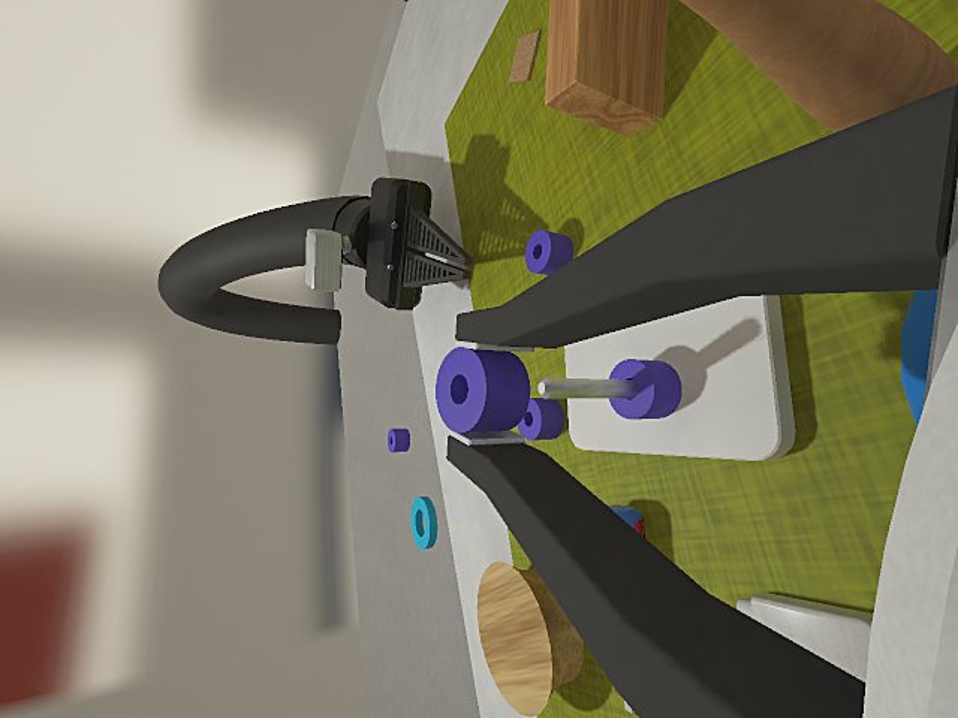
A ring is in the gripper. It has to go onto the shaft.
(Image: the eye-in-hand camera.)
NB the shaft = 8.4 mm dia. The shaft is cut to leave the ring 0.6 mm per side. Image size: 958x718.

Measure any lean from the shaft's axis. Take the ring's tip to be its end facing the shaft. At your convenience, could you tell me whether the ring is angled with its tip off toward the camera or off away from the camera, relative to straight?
Away
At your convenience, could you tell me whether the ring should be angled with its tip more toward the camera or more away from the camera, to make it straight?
Toward
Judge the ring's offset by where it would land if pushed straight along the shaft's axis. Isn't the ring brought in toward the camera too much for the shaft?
Yes
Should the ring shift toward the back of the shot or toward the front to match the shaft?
Toward the back
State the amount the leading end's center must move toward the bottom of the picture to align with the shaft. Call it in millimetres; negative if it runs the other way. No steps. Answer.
-1.0
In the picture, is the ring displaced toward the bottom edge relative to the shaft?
Yes
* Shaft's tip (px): [541, 388]
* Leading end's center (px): [502, 390]
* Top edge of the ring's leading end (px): [503, 351]
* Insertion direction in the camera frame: [0.87, 0.04, 0.49]
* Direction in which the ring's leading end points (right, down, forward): [0.78, 0.06, 0.62]
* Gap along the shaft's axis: 27.3 mm
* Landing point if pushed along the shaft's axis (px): [565, 391]
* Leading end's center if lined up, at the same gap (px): [481, 387]
